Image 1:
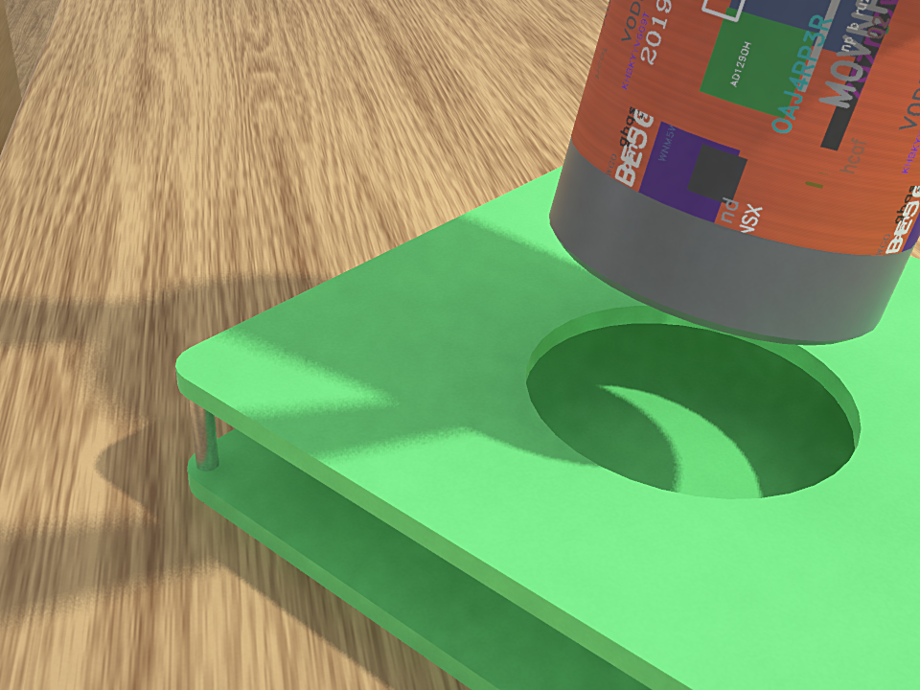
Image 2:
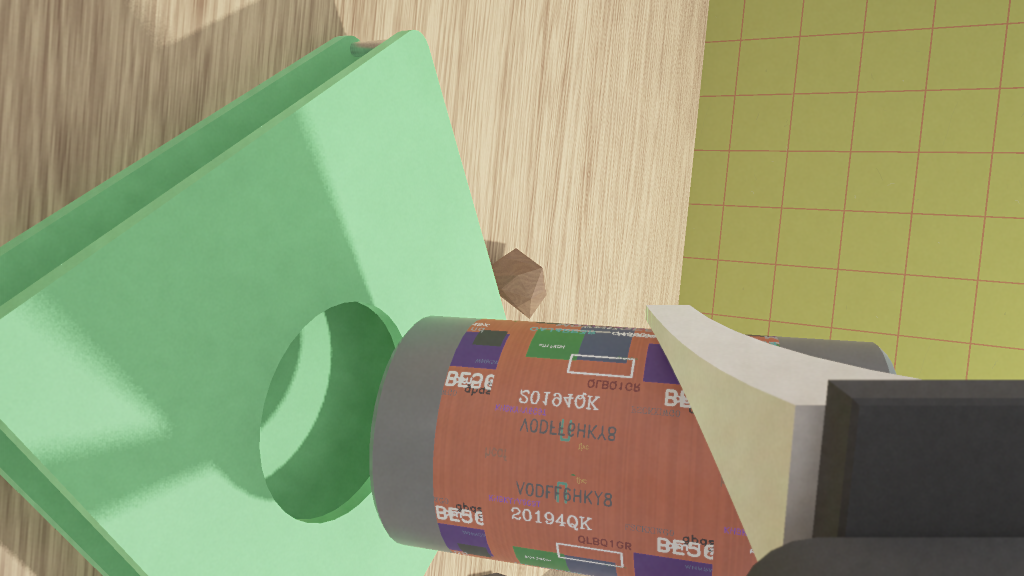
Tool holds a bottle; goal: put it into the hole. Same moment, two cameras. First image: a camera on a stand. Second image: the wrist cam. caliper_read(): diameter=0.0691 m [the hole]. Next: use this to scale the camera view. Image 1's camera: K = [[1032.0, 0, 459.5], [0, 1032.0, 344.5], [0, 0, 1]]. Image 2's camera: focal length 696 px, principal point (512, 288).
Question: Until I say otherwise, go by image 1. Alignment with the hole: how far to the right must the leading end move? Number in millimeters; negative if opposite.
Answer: +1.4
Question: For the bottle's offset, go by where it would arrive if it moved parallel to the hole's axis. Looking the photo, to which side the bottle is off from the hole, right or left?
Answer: Left
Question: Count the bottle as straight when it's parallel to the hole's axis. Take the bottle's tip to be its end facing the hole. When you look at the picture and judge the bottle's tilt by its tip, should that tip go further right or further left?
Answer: The tip should go further right.
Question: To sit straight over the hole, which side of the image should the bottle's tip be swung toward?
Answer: Right
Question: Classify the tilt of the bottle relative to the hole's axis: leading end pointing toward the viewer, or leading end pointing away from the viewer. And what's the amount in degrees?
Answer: toward, 8°
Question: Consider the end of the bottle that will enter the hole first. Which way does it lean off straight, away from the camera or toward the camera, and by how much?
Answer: Toward the camera, 8°
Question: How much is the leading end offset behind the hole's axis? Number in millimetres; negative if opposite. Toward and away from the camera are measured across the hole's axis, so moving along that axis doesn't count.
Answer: 0.0
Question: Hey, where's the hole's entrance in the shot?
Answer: (689, 389)
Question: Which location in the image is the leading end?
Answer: (708, 266)
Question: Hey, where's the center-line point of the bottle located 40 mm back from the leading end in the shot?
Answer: (782, 64)
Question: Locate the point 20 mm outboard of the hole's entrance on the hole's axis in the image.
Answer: (707, 307)
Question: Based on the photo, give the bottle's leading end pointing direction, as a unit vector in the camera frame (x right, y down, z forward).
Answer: [-0.22, 0.87, 0.45]
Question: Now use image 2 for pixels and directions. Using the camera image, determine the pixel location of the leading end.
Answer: (419, 426)
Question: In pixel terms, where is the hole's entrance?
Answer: (345, 410)
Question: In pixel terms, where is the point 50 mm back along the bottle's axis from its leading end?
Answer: (587, 445)
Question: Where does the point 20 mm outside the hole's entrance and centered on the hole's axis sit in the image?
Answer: (397, 422)
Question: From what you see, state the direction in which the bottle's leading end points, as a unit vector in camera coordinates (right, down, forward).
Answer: [-0.96, -0.04, 0.28]
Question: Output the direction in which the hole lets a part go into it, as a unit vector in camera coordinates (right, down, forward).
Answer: [-0.88, -0.10, 0.46]
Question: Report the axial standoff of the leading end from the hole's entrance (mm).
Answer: 28.9 mm
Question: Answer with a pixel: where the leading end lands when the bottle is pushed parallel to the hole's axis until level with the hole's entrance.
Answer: (343, 409)
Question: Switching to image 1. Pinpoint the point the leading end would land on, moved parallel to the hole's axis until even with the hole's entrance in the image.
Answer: (683, 387)
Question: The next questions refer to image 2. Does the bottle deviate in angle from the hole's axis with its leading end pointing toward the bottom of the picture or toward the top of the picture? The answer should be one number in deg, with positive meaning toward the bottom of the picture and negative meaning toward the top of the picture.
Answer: +6
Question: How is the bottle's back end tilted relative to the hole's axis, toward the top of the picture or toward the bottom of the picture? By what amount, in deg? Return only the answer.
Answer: up, 6°
